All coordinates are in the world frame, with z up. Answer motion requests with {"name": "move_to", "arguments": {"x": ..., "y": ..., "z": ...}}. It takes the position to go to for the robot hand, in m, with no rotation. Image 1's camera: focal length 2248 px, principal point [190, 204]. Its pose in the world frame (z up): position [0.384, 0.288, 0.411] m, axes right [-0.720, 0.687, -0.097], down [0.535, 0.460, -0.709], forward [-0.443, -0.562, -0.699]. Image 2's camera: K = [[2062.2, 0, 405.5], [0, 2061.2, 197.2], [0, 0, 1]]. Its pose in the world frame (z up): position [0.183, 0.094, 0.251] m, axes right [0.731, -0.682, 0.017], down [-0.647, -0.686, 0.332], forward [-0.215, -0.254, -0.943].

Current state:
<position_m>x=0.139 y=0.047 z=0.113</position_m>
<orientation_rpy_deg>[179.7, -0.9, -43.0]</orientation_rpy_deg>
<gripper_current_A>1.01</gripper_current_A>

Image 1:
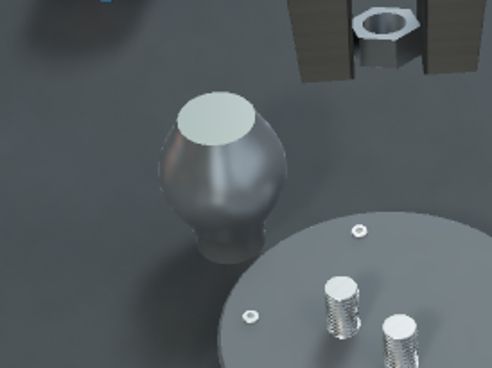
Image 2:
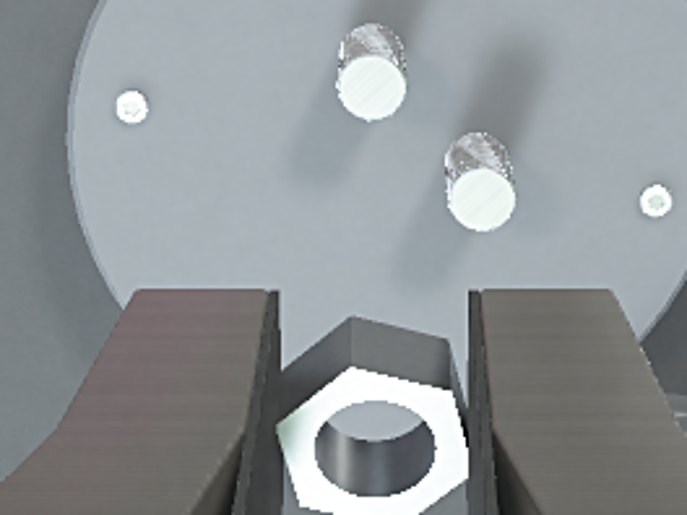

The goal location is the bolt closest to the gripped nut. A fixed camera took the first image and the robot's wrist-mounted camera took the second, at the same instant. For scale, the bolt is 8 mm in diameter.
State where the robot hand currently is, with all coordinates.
x=0.139 y=0.047 z=0.113

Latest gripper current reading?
1.01 A
